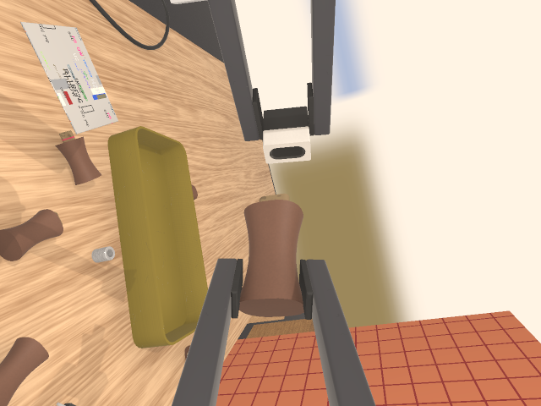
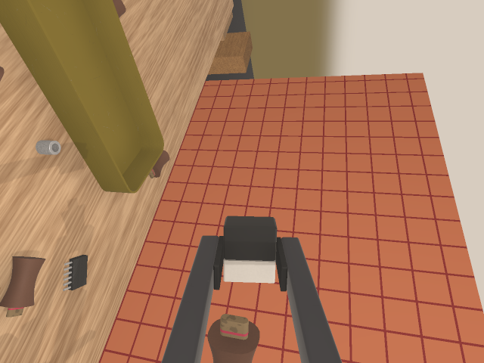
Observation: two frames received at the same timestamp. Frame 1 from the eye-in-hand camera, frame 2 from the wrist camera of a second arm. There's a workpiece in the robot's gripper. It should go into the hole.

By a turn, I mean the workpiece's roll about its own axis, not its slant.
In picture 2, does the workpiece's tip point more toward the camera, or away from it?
toward

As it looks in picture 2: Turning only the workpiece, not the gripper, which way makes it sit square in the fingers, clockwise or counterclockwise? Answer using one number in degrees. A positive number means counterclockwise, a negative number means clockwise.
18

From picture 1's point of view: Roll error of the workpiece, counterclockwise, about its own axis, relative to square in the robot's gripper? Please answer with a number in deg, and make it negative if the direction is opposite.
18

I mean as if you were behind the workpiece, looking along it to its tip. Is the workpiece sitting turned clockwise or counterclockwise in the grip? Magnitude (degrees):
counterclockwise, 18°

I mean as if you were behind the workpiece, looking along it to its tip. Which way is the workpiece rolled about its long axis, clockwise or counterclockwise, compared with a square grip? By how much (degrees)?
counterclockwise, 18°
